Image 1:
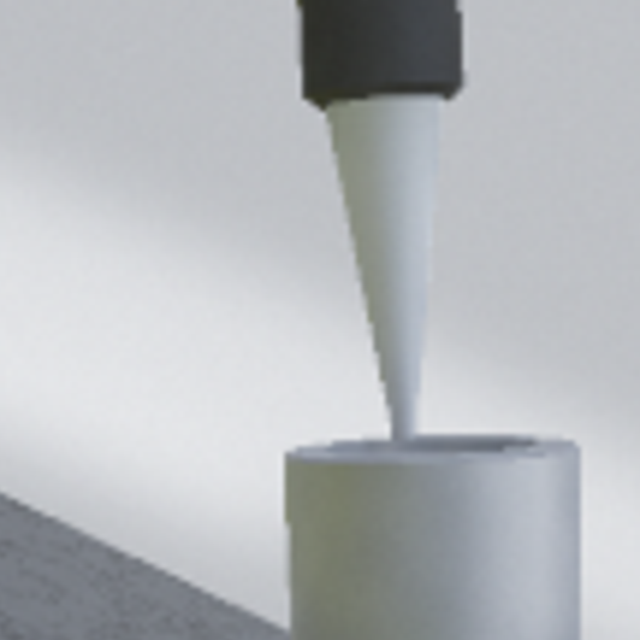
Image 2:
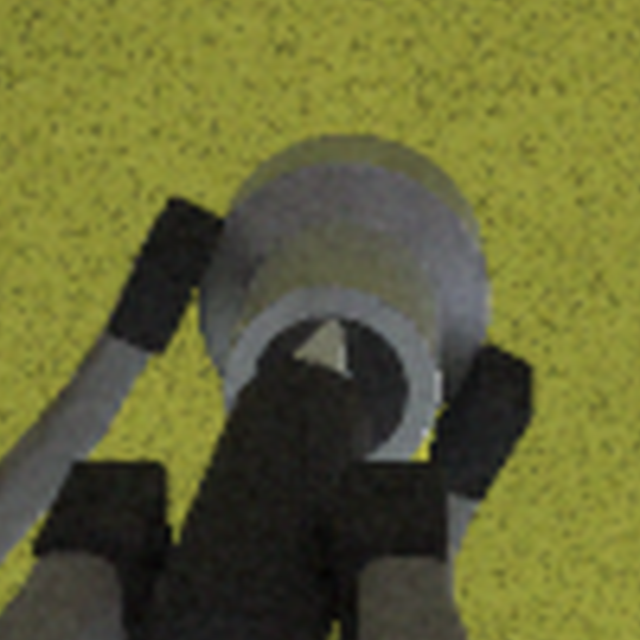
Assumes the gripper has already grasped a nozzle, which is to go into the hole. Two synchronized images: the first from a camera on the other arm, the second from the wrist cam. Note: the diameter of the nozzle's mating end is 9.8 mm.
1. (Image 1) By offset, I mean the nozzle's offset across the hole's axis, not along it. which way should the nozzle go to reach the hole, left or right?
right
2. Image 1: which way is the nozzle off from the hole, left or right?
left
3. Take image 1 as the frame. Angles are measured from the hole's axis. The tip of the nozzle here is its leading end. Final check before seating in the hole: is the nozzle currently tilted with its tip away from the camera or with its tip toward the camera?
It is tilted with its tip 2° away from the camera.
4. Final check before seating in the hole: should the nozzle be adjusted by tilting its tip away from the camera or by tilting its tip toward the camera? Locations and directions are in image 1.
It should be adjusted by tilting its tip 2° toward the camera.
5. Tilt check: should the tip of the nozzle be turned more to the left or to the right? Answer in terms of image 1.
left
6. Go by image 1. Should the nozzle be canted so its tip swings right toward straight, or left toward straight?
Left
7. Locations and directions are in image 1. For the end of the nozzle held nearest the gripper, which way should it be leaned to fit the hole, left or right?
right
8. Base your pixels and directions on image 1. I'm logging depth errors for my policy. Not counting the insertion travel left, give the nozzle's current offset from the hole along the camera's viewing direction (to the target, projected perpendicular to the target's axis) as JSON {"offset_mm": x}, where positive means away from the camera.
{"offset_mm": 6.9}
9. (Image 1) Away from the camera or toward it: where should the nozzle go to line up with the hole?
Toward it
